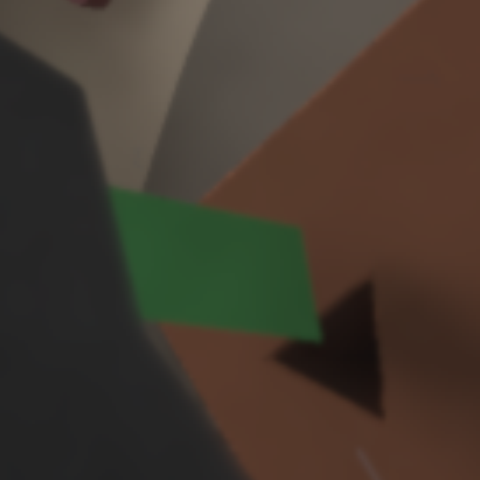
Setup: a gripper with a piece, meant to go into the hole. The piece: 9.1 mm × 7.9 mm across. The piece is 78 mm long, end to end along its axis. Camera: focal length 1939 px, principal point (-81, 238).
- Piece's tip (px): (281, 291)
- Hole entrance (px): (339, 352)
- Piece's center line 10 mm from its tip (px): (215, 280)
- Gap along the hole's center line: 4.0 mm
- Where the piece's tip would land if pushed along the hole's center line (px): (309, 291)
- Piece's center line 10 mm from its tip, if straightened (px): (206, 291)
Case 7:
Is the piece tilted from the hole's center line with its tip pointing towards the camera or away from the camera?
Away
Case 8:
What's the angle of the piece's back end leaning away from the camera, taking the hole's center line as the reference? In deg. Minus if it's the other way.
-4
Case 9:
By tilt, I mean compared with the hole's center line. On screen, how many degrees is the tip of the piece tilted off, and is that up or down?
4°, down
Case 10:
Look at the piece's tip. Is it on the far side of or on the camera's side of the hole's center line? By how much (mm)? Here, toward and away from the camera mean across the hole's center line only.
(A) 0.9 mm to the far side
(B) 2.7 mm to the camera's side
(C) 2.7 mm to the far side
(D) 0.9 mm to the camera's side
C
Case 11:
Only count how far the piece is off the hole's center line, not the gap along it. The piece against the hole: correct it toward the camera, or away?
toward the camera
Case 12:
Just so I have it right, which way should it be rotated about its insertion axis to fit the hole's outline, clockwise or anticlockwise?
Clockwise
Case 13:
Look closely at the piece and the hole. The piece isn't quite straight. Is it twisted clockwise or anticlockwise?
anticlockwise
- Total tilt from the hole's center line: 6 deg
